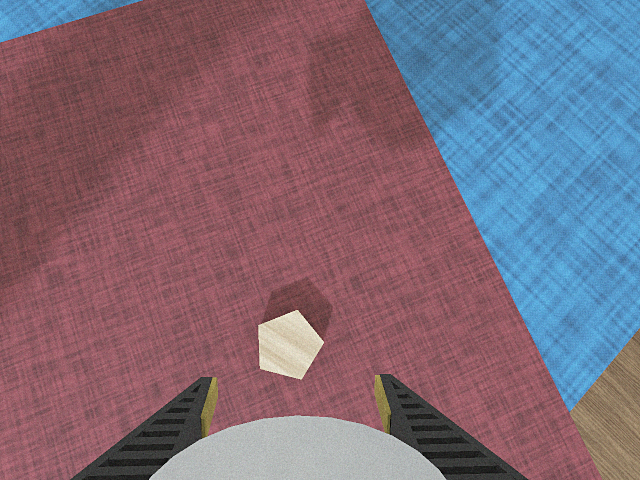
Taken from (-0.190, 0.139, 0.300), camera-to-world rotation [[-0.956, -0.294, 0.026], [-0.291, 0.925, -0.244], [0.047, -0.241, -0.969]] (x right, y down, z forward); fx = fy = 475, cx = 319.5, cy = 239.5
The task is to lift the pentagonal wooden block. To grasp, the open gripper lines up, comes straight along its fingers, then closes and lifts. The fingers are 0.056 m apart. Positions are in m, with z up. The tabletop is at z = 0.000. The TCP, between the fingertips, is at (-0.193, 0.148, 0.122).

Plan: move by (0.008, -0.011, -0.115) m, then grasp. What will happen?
It's held firmly, and lifts cleanly.
